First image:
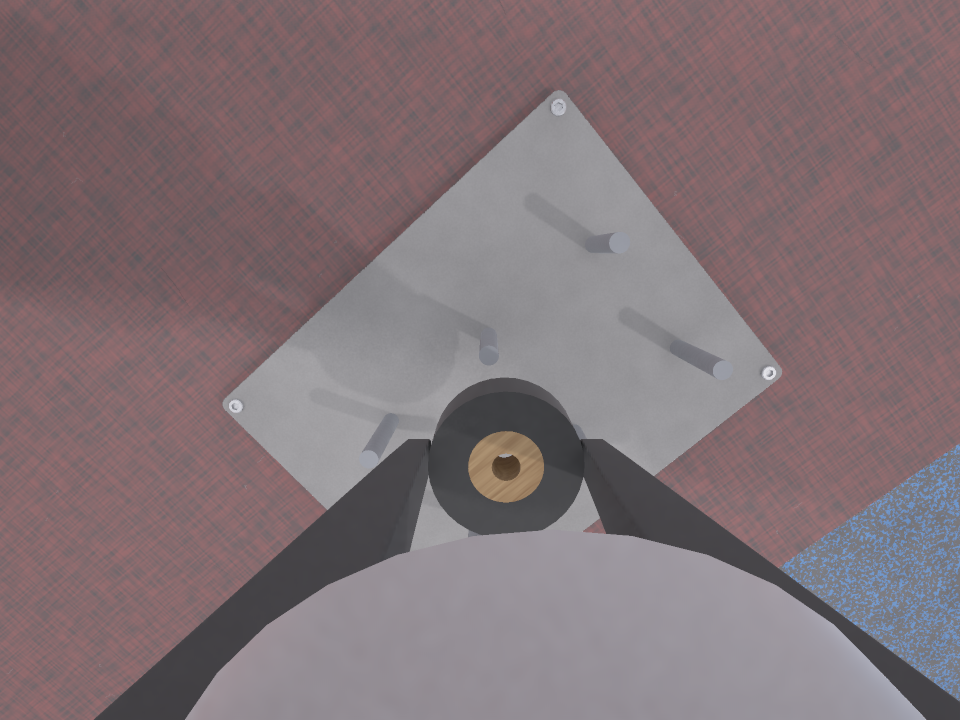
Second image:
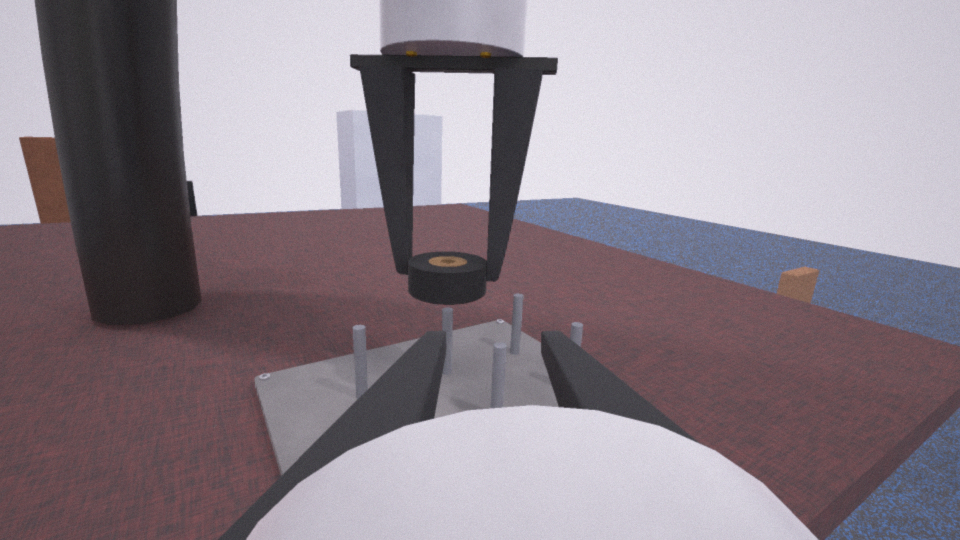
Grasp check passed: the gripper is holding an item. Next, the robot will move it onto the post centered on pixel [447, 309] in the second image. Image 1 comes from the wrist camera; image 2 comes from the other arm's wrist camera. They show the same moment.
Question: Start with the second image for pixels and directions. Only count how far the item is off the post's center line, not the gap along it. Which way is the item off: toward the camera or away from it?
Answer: Toward the camera, 23.8 mm.
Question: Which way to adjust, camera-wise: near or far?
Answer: Far.
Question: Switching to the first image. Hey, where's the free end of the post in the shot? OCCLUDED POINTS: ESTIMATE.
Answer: [488, 355]
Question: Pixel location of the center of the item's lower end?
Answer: [504, 445]
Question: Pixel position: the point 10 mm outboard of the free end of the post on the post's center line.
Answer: [488, 361]
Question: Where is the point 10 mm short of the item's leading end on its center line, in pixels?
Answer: [505, 457]
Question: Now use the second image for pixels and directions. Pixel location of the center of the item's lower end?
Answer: [447, 291]
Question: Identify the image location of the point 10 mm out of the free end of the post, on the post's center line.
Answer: [447, 293]
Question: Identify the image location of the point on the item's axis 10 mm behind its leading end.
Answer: [447, 273]
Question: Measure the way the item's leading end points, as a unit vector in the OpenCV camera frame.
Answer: [-0.04, 0.96, 0.29]
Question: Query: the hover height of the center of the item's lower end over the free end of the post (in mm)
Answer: 20.2
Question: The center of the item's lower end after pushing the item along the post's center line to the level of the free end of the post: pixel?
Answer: [446, 325]
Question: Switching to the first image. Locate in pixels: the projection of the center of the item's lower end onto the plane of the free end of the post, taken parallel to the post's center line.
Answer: [502, 423]
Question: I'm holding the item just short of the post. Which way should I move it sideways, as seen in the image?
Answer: Left.
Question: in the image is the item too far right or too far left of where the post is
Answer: too far right
